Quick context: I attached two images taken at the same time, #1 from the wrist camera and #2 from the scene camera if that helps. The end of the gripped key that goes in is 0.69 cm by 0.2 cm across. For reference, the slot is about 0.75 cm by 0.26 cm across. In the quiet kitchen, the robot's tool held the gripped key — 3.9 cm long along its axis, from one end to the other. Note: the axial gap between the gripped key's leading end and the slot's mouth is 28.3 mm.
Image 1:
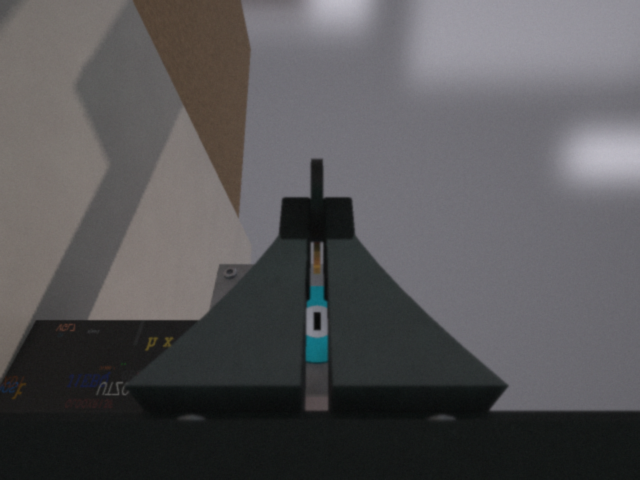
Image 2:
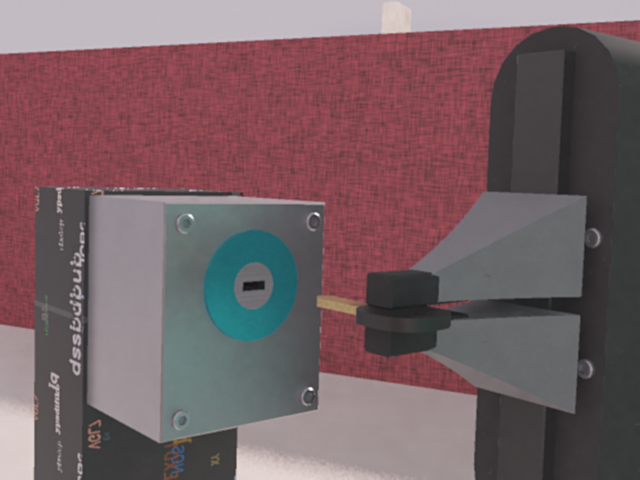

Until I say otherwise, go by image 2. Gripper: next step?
It's lined up and straight, so guide it straight in.
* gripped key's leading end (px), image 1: (317, 271)
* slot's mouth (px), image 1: (317, 321)
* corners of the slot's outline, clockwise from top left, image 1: (313, 312), (320, 312), (320, 330), (313, 330)
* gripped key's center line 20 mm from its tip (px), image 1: (317, 225)
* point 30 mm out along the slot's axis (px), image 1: (317, 267)
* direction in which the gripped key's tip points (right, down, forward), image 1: [0.00, 0.69, 0.72]
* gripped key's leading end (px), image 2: (320, 299)
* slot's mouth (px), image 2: (253, 285)
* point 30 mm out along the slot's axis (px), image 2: (324, 300)
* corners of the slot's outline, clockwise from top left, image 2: (242, 281), (265, 280), (264, 289), (242, 291)
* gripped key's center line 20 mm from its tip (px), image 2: (375, 311)
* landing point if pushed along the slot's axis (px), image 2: (254, 285)
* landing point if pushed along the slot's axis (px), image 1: (317, 321)
